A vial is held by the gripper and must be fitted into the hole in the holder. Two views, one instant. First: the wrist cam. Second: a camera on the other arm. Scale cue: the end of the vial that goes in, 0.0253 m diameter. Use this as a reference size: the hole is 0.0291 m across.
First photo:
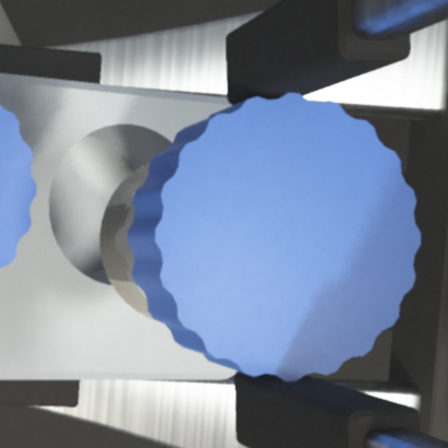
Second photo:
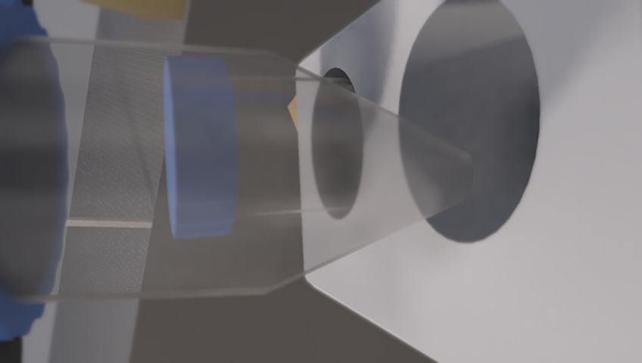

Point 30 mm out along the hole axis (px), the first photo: (210, 206)
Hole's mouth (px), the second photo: (453, 120)
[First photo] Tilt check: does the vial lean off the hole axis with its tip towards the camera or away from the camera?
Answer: Away
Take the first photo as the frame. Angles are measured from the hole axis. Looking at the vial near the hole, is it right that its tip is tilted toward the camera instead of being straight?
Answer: No
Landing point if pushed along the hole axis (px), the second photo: (462, 174)
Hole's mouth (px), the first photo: (125, 205)
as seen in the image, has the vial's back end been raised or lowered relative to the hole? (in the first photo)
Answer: it's been raised.
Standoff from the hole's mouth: 0.4 mm
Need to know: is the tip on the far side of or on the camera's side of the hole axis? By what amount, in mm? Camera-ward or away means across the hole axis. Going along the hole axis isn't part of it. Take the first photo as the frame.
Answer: 1.4 mm to the far side
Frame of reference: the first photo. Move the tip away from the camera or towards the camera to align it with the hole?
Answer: Towards
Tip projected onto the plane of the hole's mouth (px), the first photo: (130, 241)
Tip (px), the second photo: (459, 174)
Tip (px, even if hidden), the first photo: (131, 241)
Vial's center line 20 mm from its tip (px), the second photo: (288, 172)
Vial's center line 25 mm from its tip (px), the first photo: (186, 240)
